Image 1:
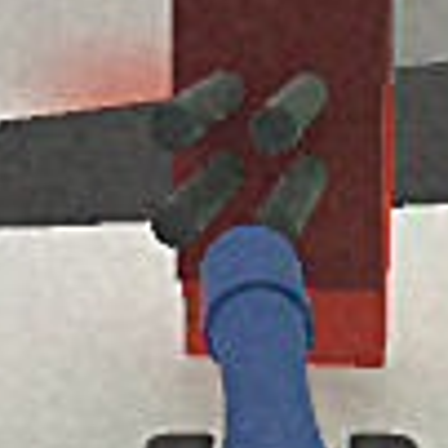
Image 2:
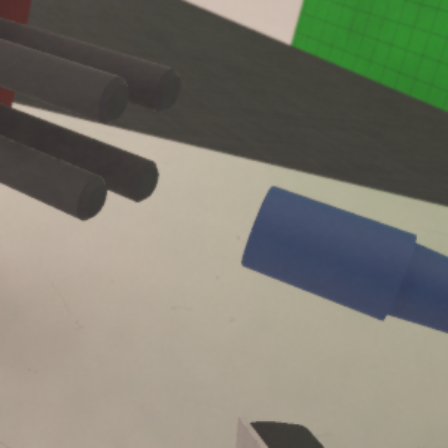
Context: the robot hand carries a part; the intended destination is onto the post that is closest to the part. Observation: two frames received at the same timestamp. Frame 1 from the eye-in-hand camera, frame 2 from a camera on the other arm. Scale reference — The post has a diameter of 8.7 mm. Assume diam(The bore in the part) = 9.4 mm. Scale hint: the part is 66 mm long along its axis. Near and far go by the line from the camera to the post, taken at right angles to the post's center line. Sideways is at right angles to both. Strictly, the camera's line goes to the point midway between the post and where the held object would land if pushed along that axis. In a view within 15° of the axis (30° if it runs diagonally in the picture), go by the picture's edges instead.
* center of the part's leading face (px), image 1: (250, 270)
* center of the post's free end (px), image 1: (271, 232)
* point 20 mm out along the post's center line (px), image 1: (250, 267)
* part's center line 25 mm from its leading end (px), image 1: (258, 336)
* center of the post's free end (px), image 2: (149, 183)
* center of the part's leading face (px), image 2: (256, 225)
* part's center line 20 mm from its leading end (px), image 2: (377, 270)
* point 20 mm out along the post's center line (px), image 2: (247, 222)
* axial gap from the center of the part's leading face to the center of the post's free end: 21.5 mm
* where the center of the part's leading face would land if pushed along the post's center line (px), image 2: (150, 183)
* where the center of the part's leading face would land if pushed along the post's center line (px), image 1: (273, 232)

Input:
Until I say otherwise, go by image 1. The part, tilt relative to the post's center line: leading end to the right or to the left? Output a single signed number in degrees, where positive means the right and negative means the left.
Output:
-13.4

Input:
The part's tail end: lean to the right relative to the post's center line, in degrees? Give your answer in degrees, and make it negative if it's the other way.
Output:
+13.4
